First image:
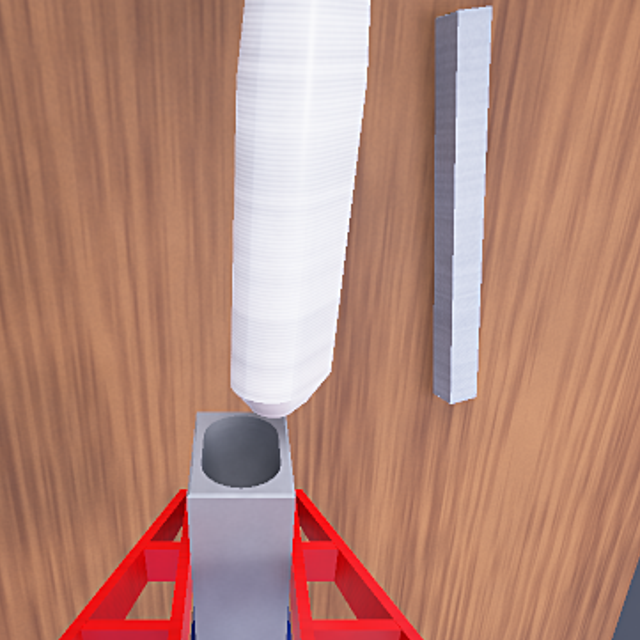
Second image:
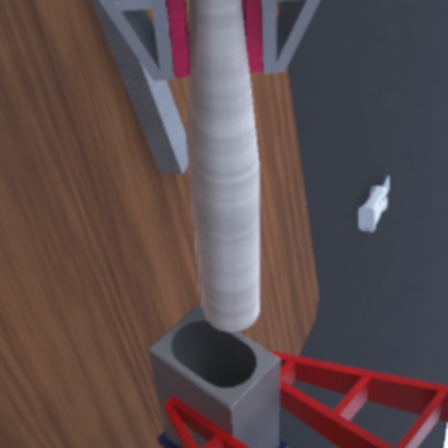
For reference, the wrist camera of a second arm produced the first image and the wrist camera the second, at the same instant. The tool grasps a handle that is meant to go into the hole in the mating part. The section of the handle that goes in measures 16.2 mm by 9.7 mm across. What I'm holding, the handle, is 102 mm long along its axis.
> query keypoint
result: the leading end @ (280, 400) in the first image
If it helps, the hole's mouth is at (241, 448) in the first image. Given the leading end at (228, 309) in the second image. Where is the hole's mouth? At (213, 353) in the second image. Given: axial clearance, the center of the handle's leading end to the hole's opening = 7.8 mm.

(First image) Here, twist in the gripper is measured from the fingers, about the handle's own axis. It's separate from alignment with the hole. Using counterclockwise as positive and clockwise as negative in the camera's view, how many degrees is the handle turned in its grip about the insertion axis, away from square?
+9°

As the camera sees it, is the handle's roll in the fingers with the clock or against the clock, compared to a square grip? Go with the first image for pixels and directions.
against the clock

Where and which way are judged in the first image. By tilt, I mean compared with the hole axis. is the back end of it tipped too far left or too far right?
right

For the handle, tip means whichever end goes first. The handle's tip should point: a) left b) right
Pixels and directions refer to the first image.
b

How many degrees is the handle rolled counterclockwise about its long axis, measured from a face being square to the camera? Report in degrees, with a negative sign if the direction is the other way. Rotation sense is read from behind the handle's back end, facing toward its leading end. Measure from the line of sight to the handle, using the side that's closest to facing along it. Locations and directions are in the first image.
-32

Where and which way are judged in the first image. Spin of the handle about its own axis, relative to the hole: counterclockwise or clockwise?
Clockwise

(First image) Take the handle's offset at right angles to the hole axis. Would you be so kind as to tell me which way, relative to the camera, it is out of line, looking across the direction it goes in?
Away from the camera

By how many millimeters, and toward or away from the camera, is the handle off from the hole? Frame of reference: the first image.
1 mm away from the camera.
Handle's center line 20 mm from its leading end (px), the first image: (290, 256)
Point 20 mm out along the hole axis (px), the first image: (241, 319)
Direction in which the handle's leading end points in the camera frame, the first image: [-0.03, 0.83, 0.55]
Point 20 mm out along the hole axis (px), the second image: (206, 287)
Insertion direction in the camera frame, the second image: [0.07, 0.74, 0.66]
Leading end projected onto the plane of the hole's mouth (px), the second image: (230, 333)
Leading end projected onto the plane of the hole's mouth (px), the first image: (278, 446)

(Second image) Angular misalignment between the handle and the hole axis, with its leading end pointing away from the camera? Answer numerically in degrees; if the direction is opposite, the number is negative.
-1
